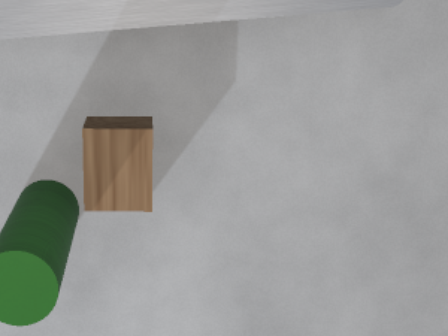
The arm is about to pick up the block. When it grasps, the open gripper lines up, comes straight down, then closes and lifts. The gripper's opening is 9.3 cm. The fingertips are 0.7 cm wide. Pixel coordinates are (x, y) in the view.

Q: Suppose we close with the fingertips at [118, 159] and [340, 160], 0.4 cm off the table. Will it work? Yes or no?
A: No
